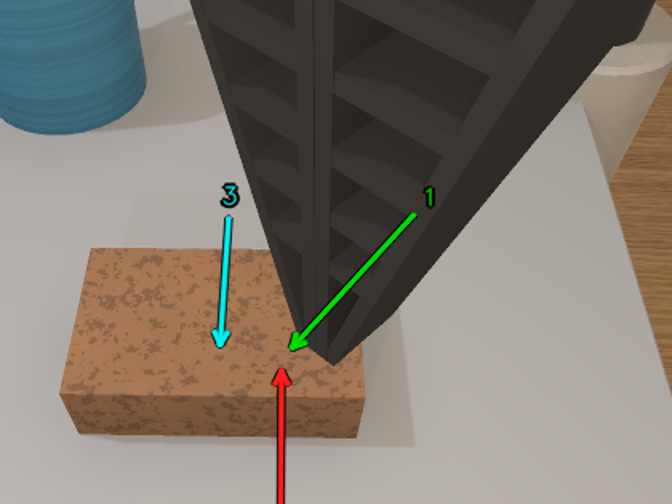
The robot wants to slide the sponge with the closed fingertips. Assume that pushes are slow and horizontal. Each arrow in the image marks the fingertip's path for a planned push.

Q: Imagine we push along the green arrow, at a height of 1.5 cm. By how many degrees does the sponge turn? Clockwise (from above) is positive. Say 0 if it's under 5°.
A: 19
